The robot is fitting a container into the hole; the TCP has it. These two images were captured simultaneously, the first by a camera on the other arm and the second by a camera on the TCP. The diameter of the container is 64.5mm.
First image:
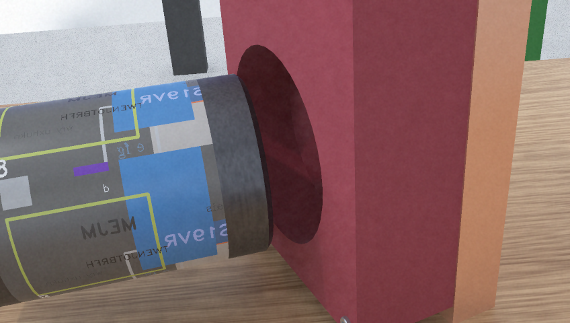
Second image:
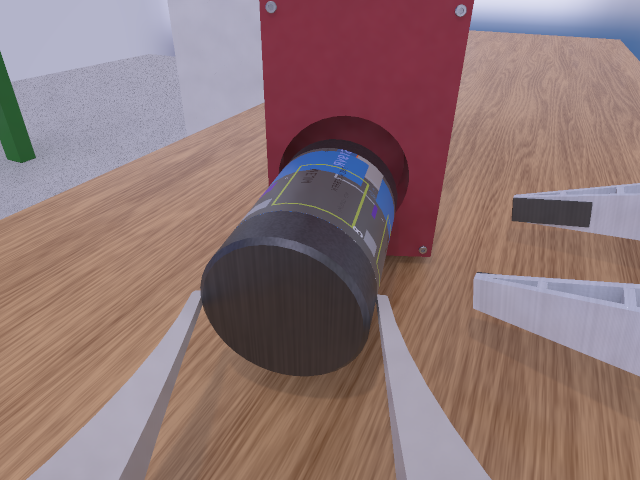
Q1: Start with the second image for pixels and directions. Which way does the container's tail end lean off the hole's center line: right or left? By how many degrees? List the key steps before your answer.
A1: Leading end at [338, 194]
50 mm back along its center line: [316, 241]
If it were straight, that would be at [337, 242]
The difference has a component of 21.3 px left
At about 2.19 px/mm, that's 21.3 / 2.19 = 9.7 mm
Its tail end leans asin(9.7 / 50) = 11° that way, so its leading end points right
Answer: 11° left
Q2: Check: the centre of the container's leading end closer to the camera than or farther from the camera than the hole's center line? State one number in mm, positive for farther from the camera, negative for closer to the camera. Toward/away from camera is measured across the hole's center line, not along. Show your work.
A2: The second image: leading end at [338, 194], hole at [343, 180]
The first image: leading end at [253, 161], hole at [273, 146]
Let g be the gap along the axis, d the offset away from the second image's camera, and s the offset to the right in the second image
s ≈ -2.4 mm
In the second image it looks 7.6 mm out along the axis: 0.4 g + 0.92 d + 0.01 s = 7.6
In the first image it looks 8.6 mm out along the axis: 0.94 g + 0.15 d - 0.32 s = 8.6
Solving: g = 7.5 mm, d = 5.0 mm
Answer: 5.0
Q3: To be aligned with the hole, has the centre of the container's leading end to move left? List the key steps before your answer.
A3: Leading end at [338, 194], hole at [343, 180]
Gap along the axis ≈ 7.6 mm
Pushed straight in, it lands at [338, 188]
Its miss has a component of 4.3 px left
Scale that way ≈ 1.78 px/mm
Offset = 4.3 / 1.78 = 2.4 mm
Answer: No
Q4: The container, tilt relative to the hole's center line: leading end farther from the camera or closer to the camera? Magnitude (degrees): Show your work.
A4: Leading end at [338, 194]
50 mm back along its center line: [316, 241]
If it were straight, that would be at [337, 242]
The difference has a component of 0.3 px farther from the camera
At about 1.86 px/mm, that's 0.3 / 1.86 = 0.2 mm
Its tail end leans asin(0.2 / 50) = 0° that way
Answer: 0°
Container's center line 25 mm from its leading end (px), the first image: [184, 174]
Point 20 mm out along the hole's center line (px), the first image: [221, 159]
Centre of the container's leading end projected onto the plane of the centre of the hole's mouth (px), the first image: [272, 156]
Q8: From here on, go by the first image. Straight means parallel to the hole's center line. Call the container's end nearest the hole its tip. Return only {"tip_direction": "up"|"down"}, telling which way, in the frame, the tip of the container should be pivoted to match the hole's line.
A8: {"tip_direction": "up"}
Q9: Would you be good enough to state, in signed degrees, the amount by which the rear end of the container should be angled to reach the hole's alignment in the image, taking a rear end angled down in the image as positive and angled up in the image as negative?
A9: +5°
